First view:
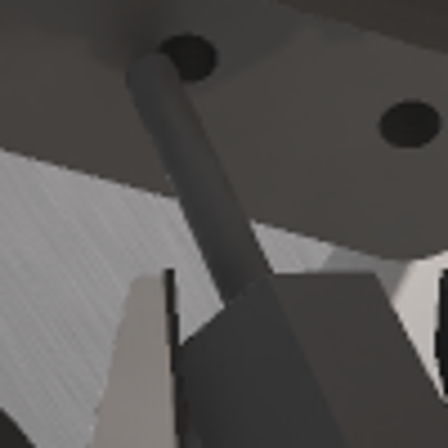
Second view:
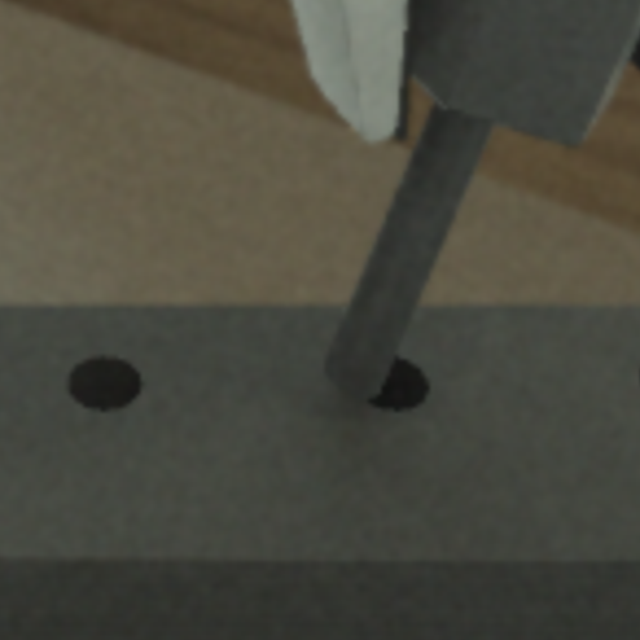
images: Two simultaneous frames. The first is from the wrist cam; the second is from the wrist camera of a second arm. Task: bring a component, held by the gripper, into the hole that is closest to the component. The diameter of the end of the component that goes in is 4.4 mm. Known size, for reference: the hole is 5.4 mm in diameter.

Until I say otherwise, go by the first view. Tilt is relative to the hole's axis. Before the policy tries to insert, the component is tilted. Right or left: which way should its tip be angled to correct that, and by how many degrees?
Right, 18 degrees

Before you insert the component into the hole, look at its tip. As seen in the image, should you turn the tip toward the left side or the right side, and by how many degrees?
The right side, 18 degrees

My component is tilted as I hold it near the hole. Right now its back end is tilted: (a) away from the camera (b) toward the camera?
a

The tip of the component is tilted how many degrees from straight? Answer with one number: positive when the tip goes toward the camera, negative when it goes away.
+5°

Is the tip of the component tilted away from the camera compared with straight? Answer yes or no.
no

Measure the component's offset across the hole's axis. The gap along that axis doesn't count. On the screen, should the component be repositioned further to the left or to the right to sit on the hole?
It should be repositioned further to the right.

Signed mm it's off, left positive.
3.2 mm

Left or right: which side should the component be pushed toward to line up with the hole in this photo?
right
